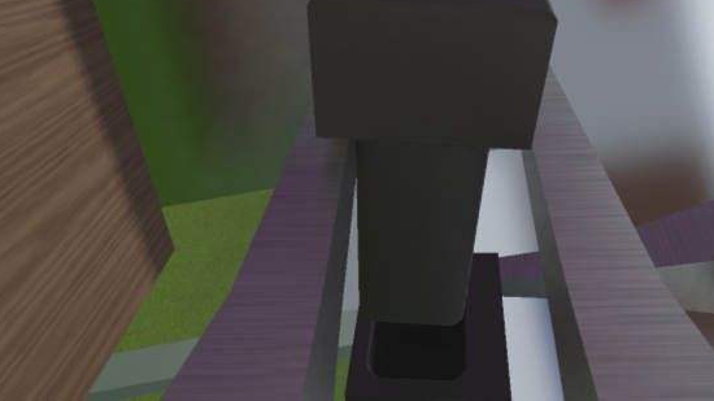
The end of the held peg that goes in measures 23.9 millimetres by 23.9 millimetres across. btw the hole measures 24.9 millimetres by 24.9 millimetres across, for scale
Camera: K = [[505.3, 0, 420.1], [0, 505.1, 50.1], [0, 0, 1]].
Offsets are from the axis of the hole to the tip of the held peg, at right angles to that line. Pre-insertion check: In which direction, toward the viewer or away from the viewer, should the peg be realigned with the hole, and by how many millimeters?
Away from the viewer, 2.0 mm

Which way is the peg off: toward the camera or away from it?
Toward the camera, 2.0 mm.

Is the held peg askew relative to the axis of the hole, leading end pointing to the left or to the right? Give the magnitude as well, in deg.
left, 5 degrees

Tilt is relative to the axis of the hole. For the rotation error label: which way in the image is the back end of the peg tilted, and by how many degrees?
Right, 5°

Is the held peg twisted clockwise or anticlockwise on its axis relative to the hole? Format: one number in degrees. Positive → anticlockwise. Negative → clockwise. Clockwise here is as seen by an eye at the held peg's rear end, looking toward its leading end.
1
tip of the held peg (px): [413, 275]
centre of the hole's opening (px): [418, 328]
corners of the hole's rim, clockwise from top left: [378, 285], [463, 287], [465, 380], [366, 376]
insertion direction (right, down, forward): [0.04, 0.85, 0.53]
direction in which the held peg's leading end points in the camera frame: [-0.05, 0.86, 0.51]
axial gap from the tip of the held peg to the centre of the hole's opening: 26.8 mm
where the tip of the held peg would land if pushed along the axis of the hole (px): [417, 336]
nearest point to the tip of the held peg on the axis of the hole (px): [413, 267]
